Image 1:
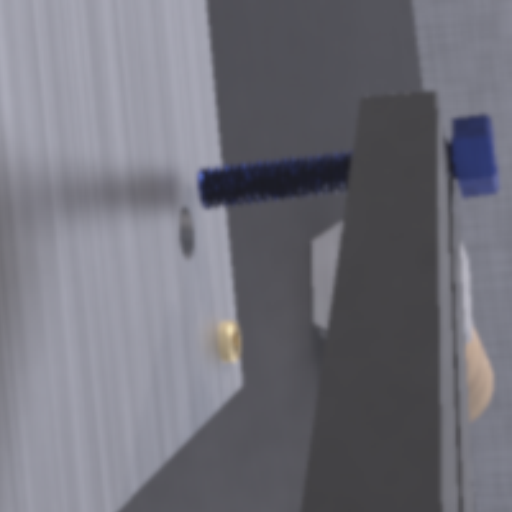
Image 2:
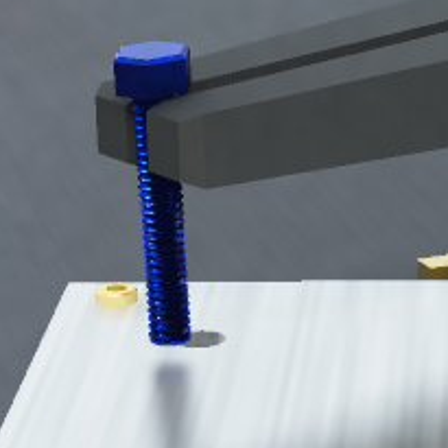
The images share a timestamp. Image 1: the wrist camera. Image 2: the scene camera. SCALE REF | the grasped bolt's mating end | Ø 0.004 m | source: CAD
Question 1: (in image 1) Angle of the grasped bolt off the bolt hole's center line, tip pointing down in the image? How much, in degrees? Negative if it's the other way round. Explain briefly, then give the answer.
Tip at (202, 188)
20 mm back along its center line: (420, 162)
If it were straight, that would be at (420, 170)
The difference has a component of 8.2 px up in the image
At about 11.27 px/mm, that's 8.2 / 11.27 = 0.7 mm
Its tail end leans asin(0.7 / 20) = 2° that way, so its tip points down in the image
So: 2
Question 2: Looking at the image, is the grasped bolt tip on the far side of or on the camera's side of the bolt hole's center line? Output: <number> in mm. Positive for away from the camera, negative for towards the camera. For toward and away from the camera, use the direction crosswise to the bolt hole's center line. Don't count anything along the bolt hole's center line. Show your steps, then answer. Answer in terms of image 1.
Image 1: tip at (202, 188), bolt hole at (186, 233)
Image 2: tip at (170, 339), bolt hole at (199, 339)
Let g be the gap along the axis, d the offset away from image 1's camera, and s the offset downward in image 1
s ≈ -3.9 mm
In image 1 it looks 1.7 mm out along the axis: 0.96 g + 0.28 d = 1.7
In image 2 it looks -2.6 mm across the axis (right is positive): -0.98 d + 0.2 s = -2.6
Solving: g = 1.2 mm, d = 1.9 mm
So: 1.9
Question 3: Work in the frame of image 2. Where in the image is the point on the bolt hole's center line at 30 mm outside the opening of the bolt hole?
(187, 14)
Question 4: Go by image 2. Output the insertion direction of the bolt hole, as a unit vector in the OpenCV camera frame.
[0.06, 0.93, 0.35]
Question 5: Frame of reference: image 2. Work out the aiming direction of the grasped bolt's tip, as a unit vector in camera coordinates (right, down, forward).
[0.09, 0.92, 0.38]
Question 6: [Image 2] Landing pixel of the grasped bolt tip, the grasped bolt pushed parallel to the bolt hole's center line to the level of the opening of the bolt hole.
(171, 352)
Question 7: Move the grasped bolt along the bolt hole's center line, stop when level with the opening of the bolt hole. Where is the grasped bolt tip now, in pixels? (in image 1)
(189, 189)
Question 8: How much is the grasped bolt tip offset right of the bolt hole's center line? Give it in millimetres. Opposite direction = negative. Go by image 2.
-2.6
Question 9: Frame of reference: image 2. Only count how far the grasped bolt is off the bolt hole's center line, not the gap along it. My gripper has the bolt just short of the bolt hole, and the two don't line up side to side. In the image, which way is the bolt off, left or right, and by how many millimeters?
Left, 2.6 mm
